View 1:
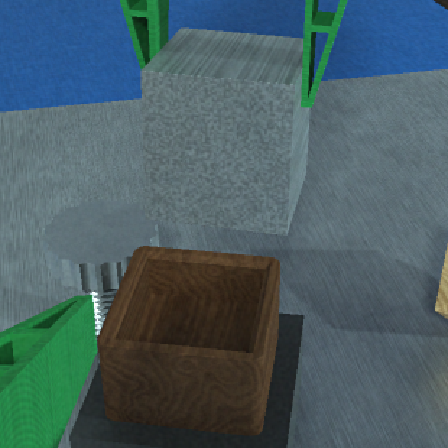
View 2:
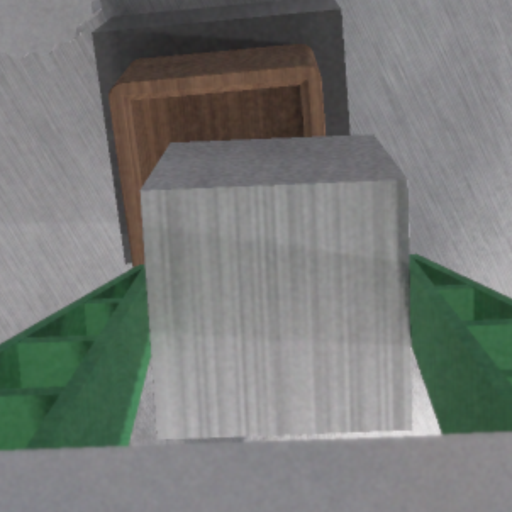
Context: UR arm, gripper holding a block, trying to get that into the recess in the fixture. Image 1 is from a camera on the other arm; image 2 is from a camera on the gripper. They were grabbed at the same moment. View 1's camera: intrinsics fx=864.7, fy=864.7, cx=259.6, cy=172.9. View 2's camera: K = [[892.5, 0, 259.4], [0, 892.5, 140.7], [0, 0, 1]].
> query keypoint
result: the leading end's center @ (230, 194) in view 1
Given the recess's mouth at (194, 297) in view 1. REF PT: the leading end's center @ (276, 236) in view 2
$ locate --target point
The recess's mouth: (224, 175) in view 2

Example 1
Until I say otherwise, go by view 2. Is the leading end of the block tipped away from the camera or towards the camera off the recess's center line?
away
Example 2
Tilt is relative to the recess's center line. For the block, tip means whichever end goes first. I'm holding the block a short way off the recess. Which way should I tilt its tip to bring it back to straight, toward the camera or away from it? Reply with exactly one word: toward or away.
toward
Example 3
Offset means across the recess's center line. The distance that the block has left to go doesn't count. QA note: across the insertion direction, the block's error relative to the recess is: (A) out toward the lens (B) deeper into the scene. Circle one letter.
A
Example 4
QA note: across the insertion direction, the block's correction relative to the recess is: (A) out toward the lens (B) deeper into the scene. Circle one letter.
B
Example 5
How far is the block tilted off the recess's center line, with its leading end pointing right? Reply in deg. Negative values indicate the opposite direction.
0
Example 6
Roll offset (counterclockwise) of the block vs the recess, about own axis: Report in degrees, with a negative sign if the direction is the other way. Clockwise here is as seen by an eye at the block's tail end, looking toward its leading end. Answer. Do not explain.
-3
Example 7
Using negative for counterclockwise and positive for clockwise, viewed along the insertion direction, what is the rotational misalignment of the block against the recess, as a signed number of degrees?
+3°
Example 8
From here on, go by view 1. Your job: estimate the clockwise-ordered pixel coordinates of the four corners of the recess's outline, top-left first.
(147, 254), (265, 264), (248, 348), (114, 334)
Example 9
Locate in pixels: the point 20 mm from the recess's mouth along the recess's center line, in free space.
(192, 251)
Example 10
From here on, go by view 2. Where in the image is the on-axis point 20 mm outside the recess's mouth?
(220, 200)
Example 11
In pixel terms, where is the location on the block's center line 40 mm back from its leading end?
(278, 299)
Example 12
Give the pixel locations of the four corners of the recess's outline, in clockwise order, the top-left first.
(130, 102), (300, 86), (314, 246), (151, 260)
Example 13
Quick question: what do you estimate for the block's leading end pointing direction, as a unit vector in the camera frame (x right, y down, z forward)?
[0.01, -0.16, 0.99]
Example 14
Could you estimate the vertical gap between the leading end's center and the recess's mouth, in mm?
44.9 mm
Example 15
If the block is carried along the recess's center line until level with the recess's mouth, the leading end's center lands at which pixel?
(273, 175)
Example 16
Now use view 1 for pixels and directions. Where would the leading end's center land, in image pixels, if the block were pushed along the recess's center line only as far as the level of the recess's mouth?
(230, 303)
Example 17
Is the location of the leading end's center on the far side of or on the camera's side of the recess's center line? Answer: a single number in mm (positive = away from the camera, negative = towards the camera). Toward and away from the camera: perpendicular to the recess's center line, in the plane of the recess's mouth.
-3.5
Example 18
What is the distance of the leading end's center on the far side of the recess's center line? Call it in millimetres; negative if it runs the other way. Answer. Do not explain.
-3.5
